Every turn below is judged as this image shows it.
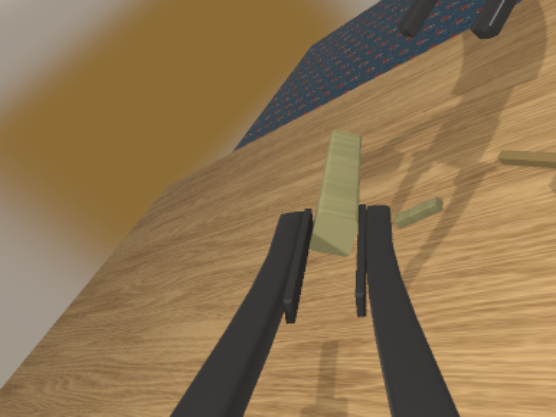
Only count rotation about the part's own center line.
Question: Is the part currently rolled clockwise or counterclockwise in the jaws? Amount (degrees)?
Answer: Clockwise, 18 degrees
